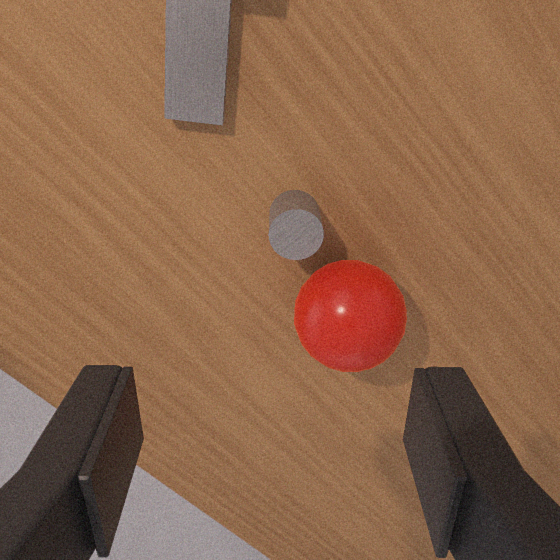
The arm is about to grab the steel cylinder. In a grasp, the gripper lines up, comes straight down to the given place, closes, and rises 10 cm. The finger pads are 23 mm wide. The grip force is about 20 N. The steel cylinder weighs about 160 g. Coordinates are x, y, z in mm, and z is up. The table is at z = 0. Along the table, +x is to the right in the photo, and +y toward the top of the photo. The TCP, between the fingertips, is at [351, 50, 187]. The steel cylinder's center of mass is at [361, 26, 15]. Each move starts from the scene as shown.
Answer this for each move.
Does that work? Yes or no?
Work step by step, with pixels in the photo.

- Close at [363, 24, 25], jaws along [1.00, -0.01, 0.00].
Open fingertips: [238, 233] and [359, 234]
Their height above the table: 25 mm
Way in: clear.
The fingers overlap it by 6 mm from their tips.
Width at the pads: 28 mm
Once gripped, the pads press on it head-on.
Weight: about 160 g
Center of mass: [295, 224], 2 mm horizontally from the middle of where it's gripped
The pads can hold that.
Answer: Yes

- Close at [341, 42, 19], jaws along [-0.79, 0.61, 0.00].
Open fingertips: [206, 162] and [305, 233]
Their height above the table: 19 mm
Way in: a finger hits the steel cylinder at [296, 258].
Answer: No

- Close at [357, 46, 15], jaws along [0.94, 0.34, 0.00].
Open fingertips: [230, 206] and [345, 167]
Their height above the table: 15 mm
Way in: clear.
The fingers overlap it by 16 mm from their tips.
They meet a corner or a slope.
That's too steep for friction to hold.
Answer: No
